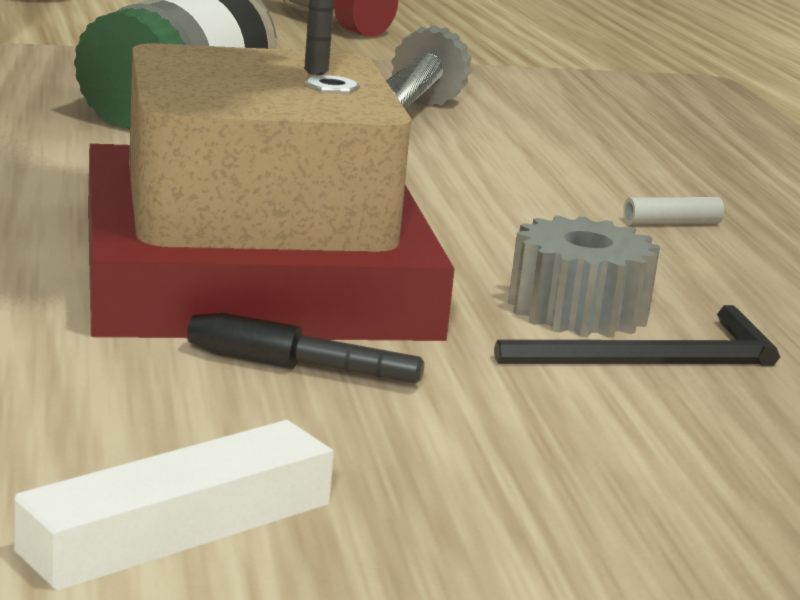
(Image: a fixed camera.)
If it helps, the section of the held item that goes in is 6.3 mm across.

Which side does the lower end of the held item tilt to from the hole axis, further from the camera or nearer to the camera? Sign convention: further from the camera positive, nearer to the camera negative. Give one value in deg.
0
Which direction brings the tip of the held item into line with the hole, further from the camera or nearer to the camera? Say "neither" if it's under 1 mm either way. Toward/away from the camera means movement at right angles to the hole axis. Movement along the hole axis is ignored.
nearer
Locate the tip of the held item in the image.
[316, 73]
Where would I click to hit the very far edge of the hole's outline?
[332, 78]
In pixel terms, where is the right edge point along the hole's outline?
[345, 83]
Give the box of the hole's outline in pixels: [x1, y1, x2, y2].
[318, 78, 345, 85]
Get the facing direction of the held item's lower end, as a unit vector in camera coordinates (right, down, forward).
[-0.09, 0.92, 0.37]
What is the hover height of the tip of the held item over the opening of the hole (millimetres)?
1.3 mm
